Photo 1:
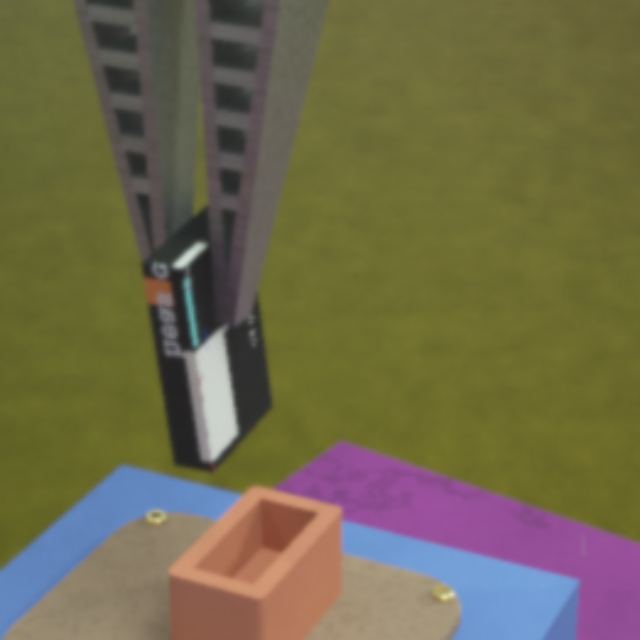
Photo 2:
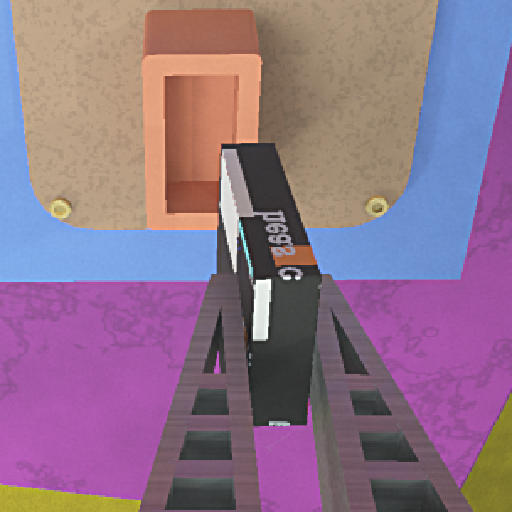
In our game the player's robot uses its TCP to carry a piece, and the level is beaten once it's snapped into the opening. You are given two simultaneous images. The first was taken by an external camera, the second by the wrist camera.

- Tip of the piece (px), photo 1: [224, 436]
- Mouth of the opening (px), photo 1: [257, 539]
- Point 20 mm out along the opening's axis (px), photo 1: [255, 440]
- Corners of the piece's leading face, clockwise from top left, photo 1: [234, 400], [273, 407], [213, 474], [174, 466]
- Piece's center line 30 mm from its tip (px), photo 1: [202, 286]
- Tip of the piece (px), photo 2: [243, 209]
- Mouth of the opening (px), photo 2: [200, 147]
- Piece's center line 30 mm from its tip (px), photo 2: [270, 313]
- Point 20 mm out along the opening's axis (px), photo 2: [203, 212]
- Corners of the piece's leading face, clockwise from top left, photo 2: [220, 142], [273, 141], [265, 271], [215, 272]
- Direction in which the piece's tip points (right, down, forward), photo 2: [-0.04, -0.56, 0.83]
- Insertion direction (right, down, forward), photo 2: [0.01, -0.65, 0.76]
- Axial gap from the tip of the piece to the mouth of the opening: 20 mm
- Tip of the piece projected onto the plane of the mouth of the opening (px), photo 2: [237, 146]
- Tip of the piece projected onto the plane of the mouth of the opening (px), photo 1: [227, 531]

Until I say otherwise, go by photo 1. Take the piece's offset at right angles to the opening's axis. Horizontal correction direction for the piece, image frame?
right

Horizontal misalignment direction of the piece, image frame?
left

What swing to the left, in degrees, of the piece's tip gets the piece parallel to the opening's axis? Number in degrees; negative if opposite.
6

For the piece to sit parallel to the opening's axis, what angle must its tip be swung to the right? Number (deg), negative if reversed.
-6

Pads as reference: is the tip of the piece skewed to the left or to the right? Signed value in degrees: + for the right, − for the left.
3

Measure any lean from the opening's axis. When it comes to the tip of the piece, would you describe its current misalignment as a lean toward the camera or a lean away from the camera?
Away

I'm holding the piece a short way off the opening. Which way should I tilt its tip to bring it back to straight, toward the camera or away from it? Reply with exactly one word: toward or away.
toward

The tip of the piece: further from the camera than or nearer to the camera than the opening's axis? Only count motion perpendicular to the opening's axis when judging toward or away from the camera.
Further

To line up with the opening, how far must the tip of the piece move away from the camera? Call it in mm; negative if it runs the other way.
-3

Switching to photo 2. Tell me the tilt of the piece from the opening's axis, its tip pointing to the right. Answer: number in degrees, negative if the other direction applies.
-4
